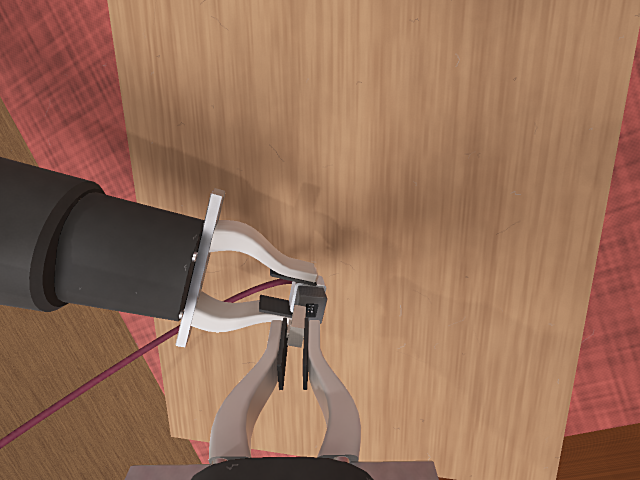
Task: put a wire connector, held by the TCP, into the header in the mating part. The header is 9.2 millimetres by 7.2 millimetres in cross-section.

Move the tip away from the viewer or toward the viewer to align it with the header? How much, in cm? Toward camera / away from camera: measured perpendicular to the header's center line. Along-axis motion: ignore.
0.29 cm away
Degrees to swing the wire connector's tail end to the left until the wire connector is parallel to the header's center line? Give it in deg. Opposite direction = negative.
-7
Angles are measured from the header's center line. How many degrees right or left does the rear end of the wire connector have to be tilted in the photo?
7° right.
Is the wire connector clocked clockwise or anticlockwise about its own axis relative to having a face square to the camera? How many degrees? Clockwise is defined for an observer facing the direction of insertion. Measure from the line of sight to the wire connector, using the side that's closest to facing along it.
4 degrees clockwise
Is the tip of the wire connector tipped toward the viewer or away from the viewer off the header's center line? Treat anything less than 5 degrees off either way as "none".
Away
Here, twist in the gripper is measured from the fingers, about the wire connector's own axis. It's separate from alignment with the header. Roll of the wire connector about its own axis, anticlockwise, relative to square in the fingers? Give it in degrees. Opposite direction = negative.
-11
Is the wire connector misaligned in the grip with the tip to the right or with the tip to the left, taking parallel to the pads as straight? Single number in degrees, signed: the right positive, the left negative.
0
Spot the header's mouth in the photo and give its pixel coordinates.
[311, 310]
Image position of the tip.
[299, 312]
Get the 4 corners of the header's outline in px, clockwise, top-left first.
[306, 303], [318, 304], [315, 317], [303, 316]
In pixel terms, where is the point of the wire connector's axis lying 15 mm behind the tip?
[297, 325]
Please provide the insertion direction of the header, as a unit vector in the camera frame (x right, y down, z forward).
[-0.18, -0.37, 0.91]
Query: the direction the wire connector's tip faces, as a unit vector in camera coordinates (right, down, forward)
[-0.03, -0.22, 0.97]
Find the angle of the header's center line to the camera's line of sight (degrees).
35
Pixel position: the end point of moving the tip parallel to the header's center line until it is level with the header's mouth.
[298, 309]
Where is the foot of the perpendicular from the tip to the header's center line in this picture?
[311, 314]
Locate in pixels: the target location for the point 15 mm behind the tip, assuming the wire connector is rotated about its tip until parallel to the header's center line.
[302, 329]
